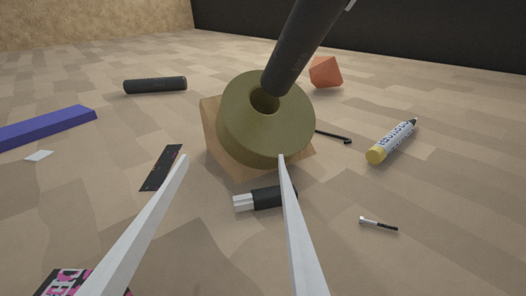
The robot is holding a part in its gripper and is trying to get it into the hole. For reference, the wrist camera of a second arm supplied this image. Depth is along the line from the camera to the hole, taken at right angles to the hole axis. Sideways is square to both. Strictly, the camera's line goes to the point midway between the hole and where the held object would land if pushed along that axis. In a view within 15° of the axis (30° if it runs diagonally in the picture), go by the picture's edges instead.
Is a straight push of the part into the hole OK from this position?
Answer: Yes. It's lined up and straight, so guide it straight in.
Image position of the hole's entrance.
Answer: (265, 99)
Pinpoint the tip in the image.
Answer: (274, 85)
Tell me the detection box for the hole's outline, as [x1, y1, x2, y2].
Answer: [250, 86, 280, 113]
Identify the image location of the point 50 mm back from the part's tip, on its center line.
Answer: (299, 40)
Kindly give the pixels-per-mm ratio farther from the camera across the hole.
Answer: 0.9
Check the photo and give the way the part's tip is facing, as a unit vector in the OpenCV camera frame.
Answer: [-0.29, 0.38, 0.88]
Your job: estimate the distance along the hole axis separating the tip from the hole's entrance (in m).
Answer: 0.0233 m
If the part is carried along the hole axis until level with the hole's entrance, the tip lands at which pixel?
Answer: (265, 100)
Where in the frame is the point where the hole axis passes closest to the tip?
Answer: (274, 84)
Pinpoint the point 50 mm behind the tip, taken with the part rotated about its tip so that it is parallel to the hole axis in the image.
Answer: (299, 40)
